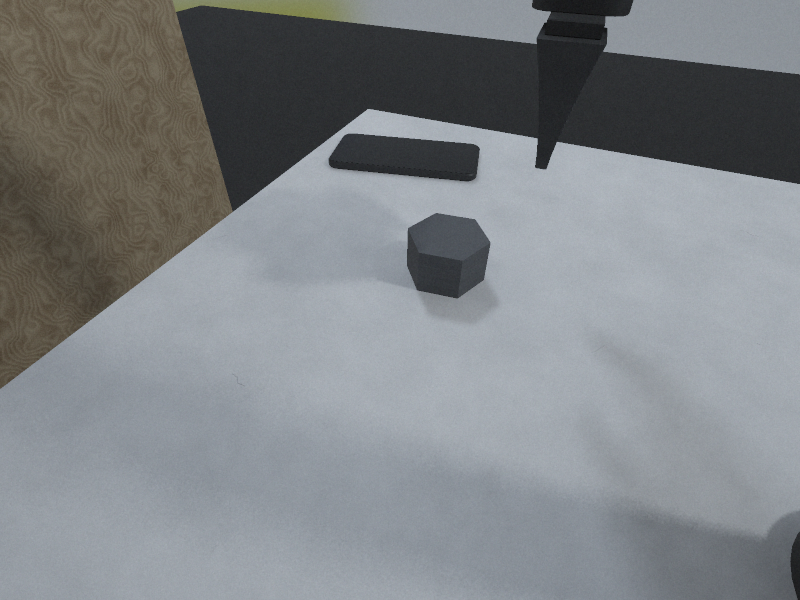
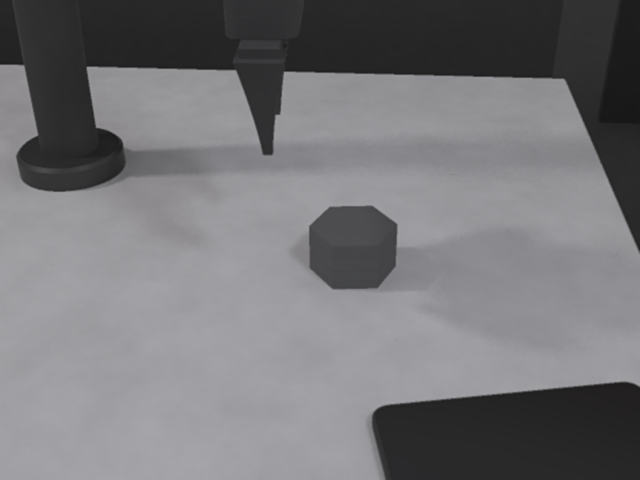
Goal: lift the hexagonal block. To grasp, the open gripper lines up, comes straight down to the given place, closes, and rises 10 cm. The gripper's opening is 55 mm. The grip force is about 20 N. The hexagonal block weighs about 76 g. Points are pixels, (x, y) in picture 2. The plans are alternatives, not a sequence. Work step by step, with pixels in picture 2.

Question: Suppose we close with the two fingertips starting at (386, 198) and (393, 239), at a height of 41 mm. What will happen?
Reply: Way in: clear.
Between the pads: nothing. They close 6 mm short of it.
Answer: The fingers miss it, and close on air.

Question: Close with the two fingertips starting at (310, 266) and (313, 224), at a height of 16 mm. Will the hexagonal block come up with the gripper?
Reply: Way in: clear.
The fingers overlap it by 19 mm from their tips.
They only catch its edge, so the first finger pushes it aside.
Answer: No.
